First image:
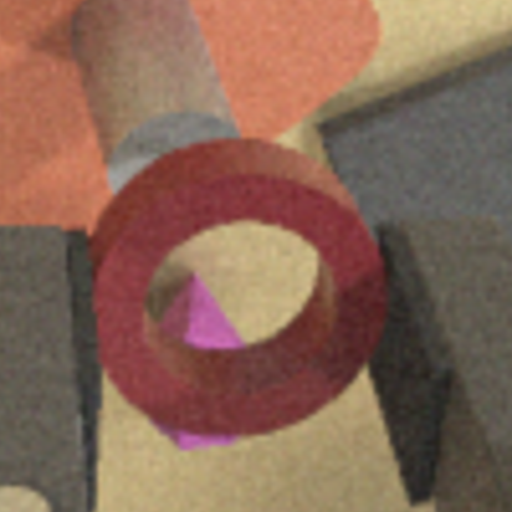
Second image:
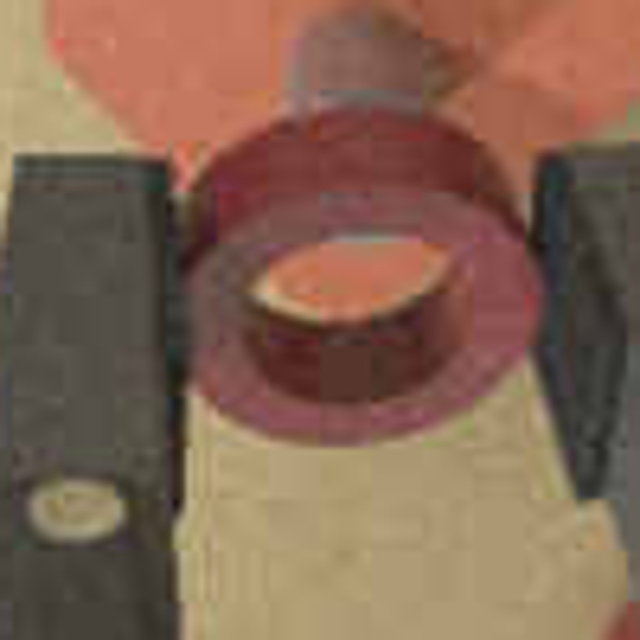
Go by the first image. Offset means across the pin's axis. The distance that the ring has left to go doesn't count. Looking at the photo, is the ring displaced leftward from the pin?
No

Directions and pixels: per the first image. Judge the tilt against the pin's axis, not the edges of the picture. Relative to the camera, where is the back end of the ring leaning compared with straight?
Toward the camera

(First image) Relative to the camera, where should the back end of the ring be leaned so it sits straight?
Away from the camera

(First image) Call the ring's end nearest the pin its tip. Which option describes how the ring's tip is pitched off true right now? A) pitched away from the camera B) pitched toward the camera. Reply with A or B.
A
